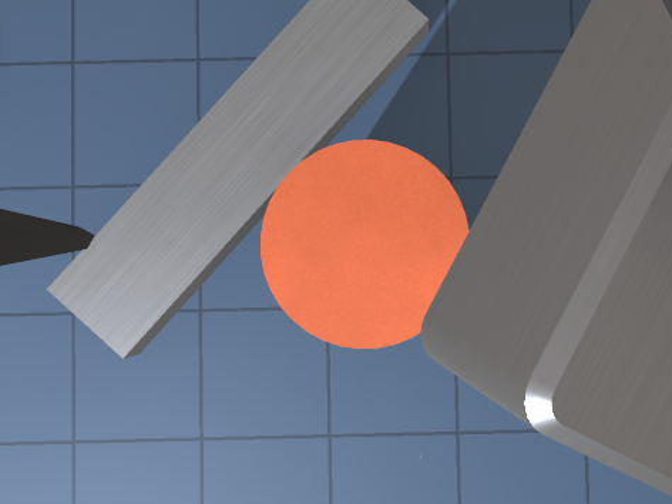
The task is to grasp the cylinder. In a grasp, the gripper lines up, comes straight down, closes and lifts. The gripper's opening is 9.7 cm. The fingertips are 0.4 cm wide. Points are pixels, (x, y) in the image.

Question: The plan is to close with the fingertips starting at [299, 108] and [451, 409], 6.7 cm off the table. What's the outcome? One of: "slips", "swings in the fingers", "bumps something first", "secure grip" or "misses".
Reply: secure grip
